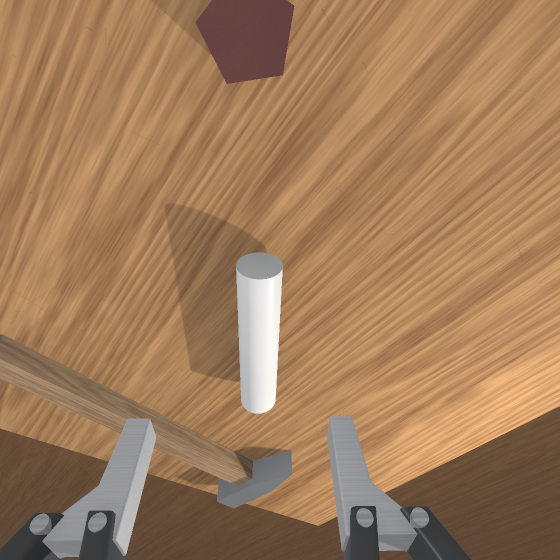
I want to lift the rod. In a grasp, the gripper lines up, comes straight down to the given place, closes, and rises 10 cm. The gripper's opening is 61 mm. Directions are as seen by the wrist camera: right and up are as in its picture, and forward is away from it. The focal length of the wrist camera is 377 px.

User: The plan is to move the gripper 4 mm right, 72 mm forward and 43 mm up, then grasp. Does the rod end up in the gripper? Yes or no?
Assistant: No

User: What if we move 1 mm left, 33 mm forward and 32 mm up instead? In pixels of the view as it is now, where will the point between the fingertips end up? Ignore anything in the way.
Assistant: (246, 325)

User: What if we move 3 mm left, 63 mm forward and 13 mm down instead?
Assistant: (247, 405)

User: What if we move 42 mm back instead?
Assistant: (223, 497)
